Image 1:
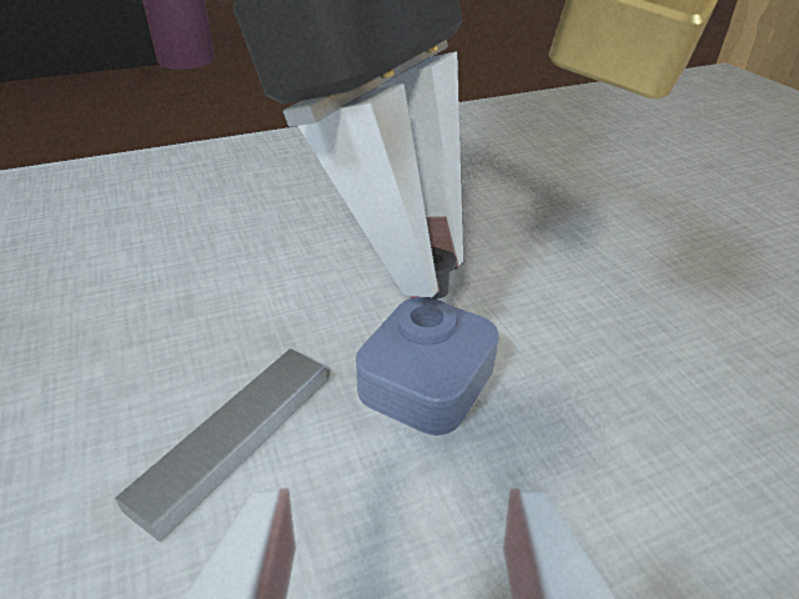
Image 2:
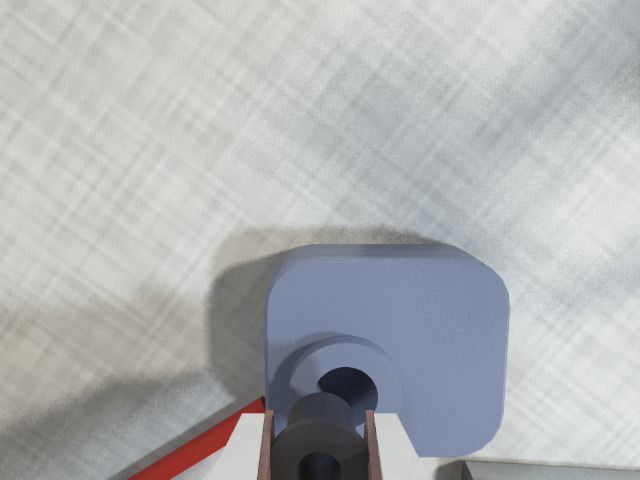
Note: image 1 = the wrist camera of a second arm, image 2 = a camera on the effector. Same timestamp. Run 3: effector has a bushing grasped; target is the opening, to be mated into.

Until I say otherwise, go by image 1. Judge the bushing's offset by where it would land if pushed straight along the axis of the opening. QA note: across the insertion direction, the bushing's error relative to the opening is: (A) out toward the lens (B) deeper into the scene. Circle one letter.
B
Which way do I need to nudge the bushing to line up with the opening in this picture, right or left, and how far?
Left, 2 mm
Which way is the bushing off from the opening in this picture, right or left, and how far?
Right, 2 mm
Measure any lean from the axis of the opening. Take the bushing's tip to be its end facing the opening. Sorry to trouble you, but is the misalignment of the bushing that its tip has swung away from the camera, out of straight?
No
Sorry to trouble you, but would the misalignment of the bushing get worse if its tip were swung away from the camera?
No
